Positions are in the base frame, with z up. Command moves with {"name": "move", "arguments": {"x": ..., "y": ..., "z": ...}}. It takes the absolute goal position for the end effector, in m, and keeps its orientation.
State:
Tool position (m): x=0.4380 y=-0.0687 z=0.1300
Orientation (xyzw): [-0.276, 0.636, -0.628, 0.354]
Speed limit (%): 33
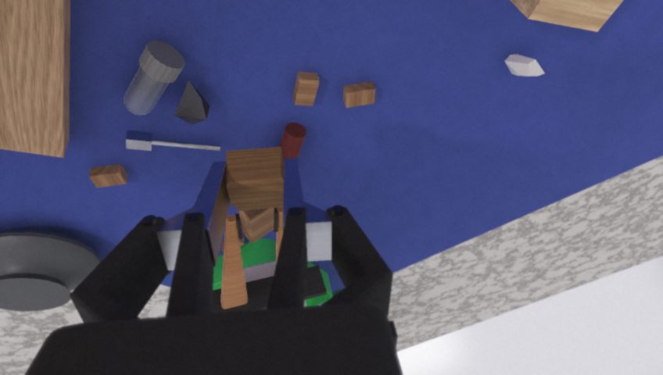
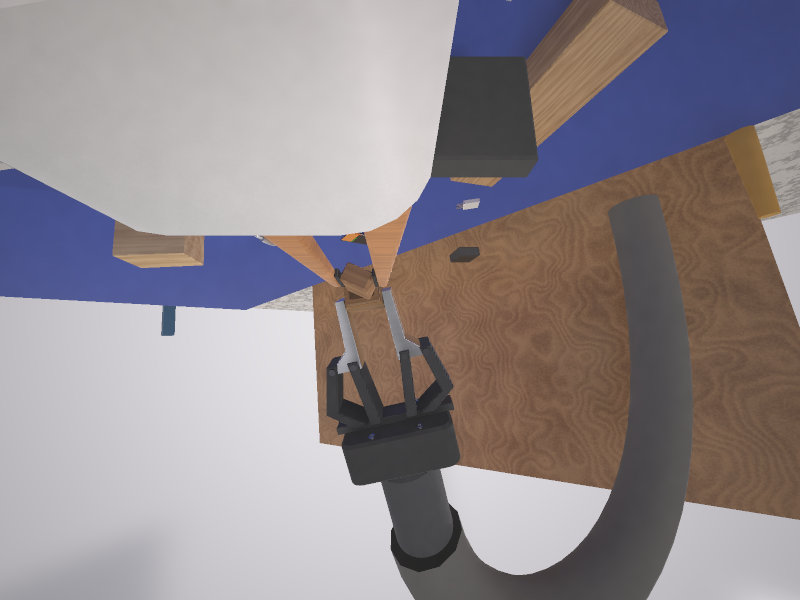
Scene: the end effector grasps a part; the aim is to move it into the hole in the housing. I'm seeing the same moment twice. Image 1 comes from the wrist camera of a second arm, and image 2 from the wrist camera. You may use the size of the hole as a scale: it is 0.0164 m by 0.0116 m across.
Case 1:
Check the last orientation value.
[-0.276, 0.636, -0.628, 0.354]
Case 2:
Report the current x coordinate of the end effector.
0.4380
